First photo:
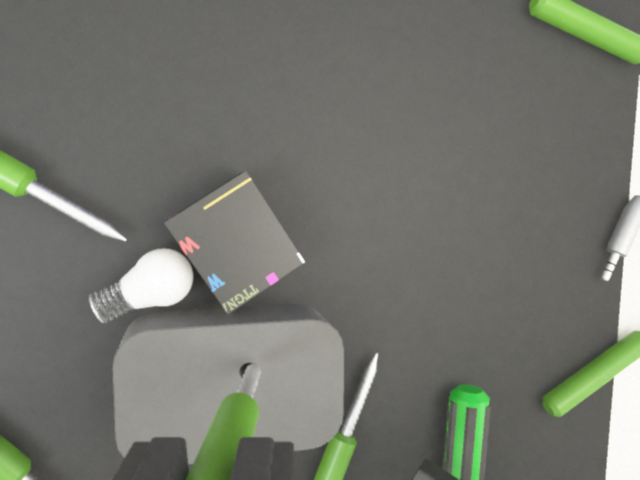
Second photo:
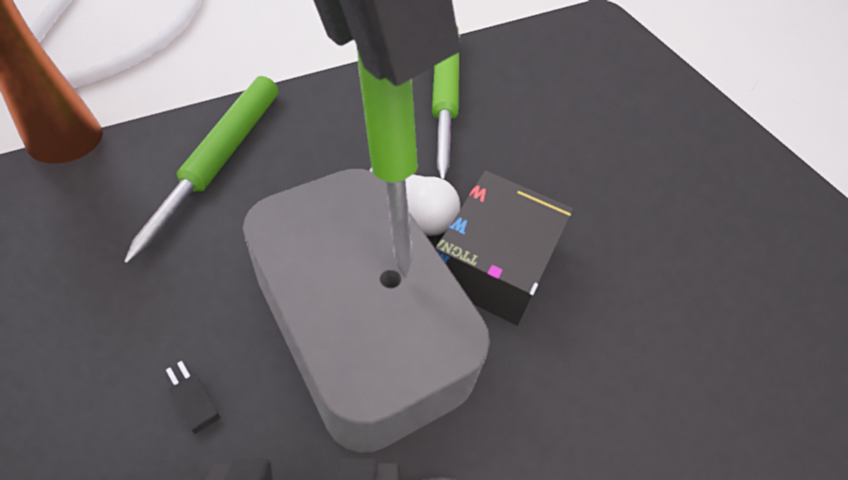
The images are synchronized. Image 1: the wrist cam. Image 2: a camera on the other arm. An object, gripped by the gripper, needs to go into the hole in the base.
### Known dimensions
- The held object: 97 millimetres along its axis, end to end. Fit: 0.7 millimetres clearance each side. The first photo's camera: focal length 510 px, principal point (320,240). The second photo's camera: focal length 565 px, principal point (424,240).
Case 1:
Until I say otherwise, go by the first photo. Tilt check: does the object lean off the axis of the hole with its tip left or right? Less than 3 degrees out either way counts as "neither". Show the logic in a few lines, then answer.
Tip at (256,363)
50 mm back along its center line: (231,432)
If it were straight, that would be at (280,428)
The difference has a component of 47.5 px left
At about 4.06 px/mm, that's 47.5 / 4.06 = 11.7 mm
Its rear end leans asin(11.7 / 50) = 14° that way, so its tip points right
=> Right

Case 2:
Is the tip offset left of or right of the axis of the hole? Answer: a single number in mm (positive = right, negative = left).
3.4

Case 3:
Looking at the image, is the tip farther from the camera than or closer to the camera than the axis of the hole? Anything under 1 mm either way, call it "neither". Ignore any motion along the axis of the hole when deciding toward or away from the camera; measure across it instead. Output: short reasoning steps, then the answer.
The first photo: tip at (256,363), hole at (248,371)
The second photo: tip at (405,277), hole at (390,279)
Let g be the gap along the axis, d the offset away from the first photo's camera, and s the offset to the right in the first photo
s ≈ 3.4 mm
In the first photo it looks -1.6 mm out along the axis: 0.36 g + 0.93 d - 0.02 s = -1.6
In the second photo it looks 0.8 mm out along the axis: 0.52 g - 0.64 d - 0.57 s = 0.8
Solving: g = 2.2 mm, d = -2.5 mm
=> Closer
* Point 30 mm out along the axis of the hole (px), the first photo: (259,406)
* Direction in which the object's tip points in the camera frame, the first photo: [0.00, -0.10, 0.99]
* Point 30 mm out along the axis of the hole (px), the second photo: (394,215)
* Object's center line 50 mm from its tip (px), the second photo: (390,125)
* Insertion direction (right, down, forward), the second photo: [-0.08, 0.58, 0.81]
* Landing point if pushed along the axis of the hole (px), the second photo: (404,281)
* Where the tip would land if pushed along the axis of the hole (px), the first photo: (255,361)
